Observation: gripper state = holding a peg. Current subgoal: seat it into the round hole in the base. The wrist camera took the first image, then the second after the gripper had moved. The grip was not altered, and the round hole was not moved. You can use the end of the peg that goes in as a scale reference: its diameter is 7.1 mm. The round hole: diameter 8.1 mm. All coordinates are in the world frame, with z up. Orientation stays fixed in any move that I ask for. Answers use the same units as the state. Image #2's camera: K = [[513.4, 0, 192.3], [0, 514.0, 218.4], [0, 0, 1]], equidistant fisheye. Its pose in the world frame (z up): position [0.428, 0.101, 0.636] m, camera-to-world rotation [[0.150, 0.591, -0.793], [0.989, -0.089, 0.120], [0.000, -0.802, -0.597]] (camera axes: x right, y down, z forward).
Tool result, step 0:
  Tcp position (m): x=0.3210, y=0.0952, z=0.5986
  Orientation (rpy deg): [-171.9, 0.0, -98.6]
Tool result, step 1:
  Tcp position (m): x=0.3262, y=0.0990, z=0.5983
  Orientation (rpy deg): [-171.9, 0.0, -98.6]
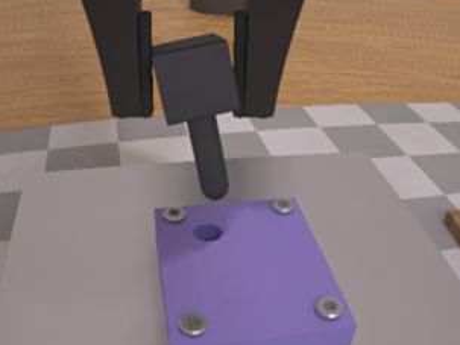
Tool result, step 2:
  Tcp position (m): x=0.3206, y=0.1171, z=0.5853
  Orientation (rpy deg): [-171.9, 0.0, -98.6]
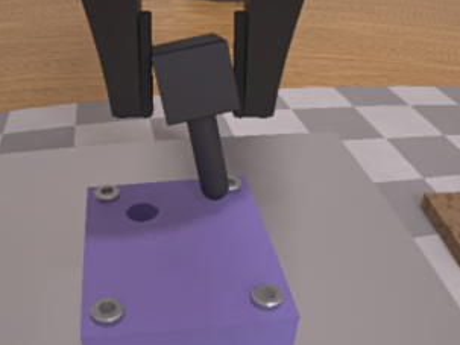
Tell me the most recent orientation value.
[-171.9, 0.0, -98.6]
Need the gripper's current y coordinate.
0.1171
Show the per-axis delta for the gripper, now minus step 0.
x=-0.0004, y=0.0219, z=-0.0133
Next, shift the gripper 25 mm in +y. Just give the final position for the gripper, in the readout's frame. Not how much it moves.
x=0.3206, y=0.1421, z=0.5853
